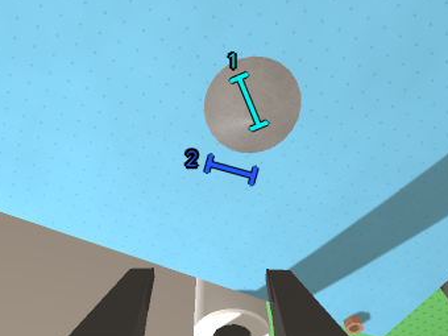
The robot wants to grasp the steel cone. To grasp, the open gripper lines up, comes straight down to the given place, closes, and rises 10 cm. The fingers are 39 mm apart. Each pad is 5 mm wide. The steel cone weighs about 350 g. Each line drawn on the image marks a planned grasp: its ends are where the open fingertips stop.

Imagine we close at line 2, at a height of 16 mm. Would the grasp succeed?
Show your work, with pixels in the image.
Open fingertips: (208, 163) and (253, 175)
Way in: clear.
Between the pads: nothing. They close 30 mm to the side of it.
Answer: No
